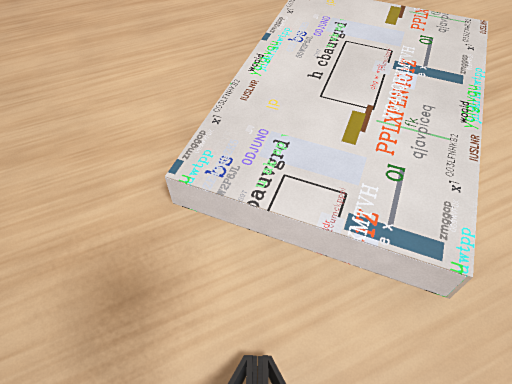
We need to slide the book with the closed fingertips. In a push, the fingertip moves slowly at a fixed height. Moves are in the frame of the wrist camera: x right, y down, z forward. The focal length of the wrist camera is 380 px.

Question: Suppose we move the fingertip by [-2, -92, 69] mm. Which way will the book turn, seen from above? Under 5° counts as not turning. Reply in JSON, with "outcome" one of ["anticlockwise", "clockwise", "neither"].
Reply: {"outcome": "clockwise"}

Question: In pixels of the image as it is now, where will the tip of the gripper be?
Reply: [253, 154]

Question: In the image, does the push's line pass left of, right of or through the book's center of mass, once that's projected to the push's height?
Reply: Left of it
